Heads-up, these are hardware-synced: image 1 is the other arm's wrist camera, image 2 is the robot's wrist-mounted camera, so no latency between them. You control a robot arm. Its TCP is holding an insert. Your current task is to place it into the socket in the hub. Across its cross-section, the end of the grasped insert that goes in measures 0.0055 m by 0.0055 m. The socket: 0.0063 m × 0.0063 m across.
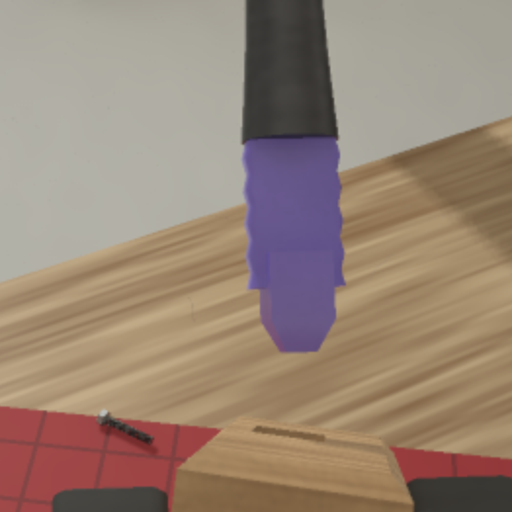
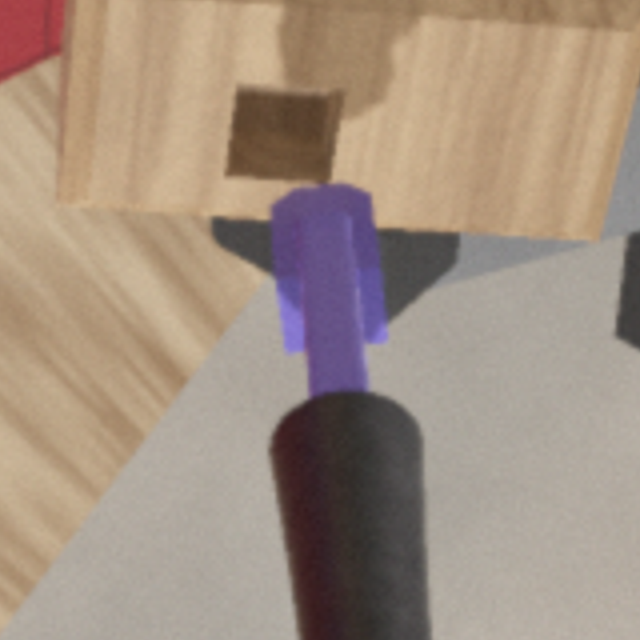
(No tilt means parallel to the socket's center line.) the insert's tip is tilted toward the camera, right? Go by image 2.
yes
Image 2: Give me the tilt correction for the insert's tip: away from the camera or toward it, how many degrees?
Away from the camera, 9°
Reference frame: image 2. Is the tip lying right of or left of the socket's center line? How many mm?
1.5 mm right
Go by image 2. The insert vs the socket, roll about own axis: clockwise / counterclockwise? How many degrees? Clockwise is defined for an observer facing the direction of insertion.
14° counterclockwise
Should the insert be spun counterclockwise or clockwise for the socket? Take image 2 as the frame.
Clockwise
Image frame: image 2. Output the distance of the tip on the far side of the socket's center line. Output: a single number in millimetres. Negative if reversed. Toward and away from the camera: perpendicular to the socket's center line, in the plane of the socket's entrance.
0.4
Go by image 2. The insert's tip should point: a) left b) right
a
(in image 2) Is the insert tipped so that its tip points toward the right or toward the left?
Its tip points toward the right.
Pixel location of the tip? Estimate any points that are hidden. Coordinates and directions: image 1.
(298, 352)
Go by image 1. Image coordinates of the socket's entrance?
(289, 433)
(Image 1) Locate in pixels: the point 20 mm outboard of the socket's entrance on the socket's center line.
(316, 208)
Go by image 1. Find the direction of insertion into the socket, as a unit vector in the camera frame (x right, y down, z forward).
[-0.13, 0.99, -0.03]
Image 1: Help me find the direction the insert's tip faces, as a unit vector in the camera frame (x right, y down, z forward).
[0.04, 1.00, -0.05]
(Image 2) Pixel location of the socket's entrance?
(284, 134)
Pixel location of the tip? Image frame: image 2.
(321, 203)
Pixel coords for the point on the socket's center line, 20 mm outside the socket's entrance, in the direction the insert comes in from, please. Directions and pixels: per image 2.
(314, 334)
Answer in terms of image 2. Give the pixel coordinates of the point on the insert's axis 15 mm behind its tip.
(341, 398)
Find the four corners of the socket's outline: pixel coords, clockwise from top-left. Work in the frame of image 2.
(236, 82), (346, 90), (330, 184), (223, 176)
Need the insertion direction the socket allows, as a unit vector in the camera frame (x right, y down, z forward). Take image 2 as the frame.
[-0.04, -0.61, 0.79]
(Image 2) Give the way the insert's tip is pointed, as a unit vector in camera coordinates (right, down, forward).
[-0.03, -0.73, 0.69]
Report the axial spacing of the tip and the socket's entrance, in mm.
7.3
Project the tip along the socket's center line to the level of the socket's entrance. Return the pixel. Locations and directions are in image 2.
(310, 135)
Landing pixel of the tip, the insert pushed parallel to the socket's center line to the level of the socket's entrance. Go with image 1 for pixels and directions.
(288, 435)
